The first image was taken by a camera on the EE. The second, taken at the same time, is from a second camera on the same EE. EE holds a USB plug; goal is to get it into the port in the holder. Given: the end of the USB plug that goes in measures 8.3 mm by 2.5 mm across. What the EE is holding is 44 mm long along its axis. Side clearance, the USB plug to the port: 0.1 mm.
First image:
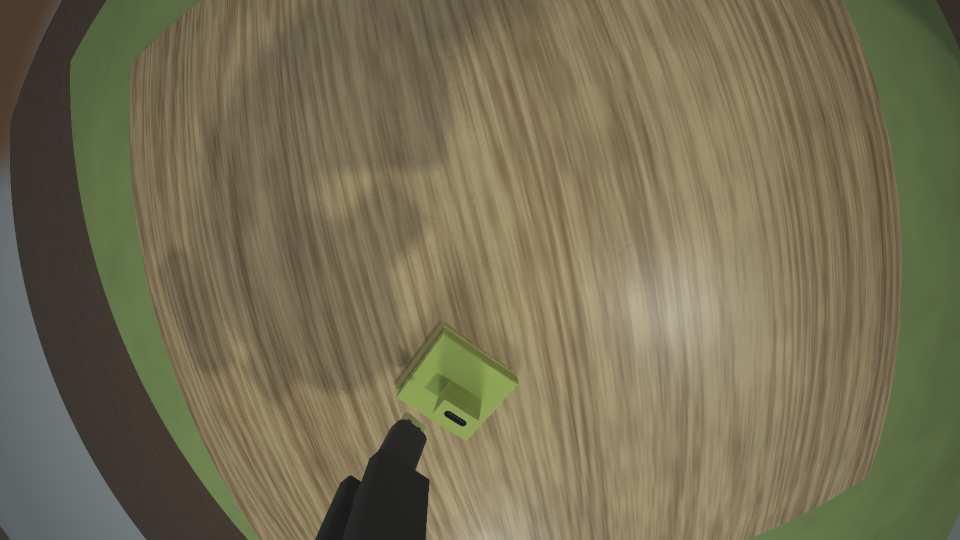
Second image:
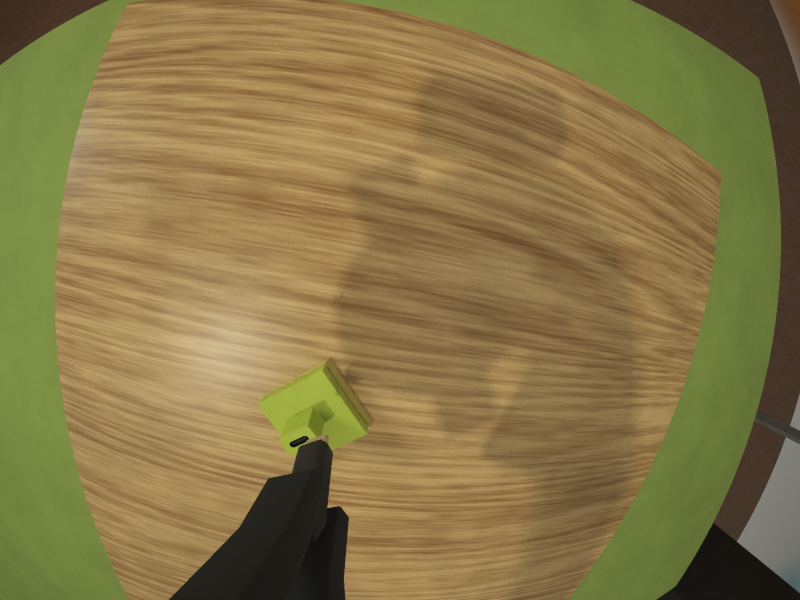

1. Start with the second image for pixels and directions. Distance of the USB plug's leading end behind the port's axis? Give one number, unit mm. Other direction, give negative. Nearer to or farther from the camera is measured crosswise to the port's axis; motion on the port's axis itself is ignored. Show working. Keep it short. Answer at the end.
The second image: tip at x=317, y=439, port at x=299, y=441
The first image: tip at x=414, y=421, port at x=455, y=418
Let g be the gap along the axis, d the offset away from the second image's camera, and s the offset to the right in the second image
s ≈ 6.1 mm
In the second image it looks -2.7 mm out along the axis: 0.6 g + 0.8 d - 0.03 s = -2.7
In the first image it looks 3.9 mm out along the axis: 0.57 g - 0.27 d - 0.77 s = 3.9
Solving: g = 10.0 mm, d = -10.7 mm
Answer: -10.7
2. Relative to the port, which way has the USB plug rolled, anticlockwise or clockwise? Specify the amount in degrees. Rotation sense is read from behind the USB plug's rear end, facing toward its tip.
clockwise, 8°
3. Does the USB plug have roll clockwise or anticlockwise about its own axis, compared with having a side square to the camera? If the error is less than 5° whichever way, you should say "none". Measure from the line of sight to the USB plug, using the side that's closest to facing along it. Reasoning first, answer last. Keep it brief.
Across its tip, its midline runs from x=307, y=443 to x=328, y=435
Square to the camera, that would run from x=305, y=436 to x=329, y=442
So it's rolled about 36° anticlockwise
Answer: anticlockwise
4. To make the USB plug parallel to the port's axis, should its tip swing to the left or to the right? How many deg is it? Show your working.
Tip at x=317, y=439
10 mm back along its center line: x=314, y=457
If it were straight, that would be at x=313, y=457
The difference has a component of 0.6 px to the right
At about 3.25 px/mm, that's 0.6 / 3.25 = 0.2 mm
Its rear end leans asin(0.2 / 10) = 1° that way, so its tip points to the left
Answer: right, 1°
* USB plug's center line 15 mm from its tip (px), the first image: x=401, y=449
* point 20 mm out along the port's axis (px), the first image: x=446, y=455
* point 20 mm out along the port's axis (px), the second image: x=289, y=475
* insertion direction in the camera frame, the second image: [-0.08, -0.20, 0.98]
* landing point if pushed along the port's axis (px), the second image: x=321, y=424
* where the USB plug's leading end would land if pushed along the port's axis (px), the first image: x=421, y=404
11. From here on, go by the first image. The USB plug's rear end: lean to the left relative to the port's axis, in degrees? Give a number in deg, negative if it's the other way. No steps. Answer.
1
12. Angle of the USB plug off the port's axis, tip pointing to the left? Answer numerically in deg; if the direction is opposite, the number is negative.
-1
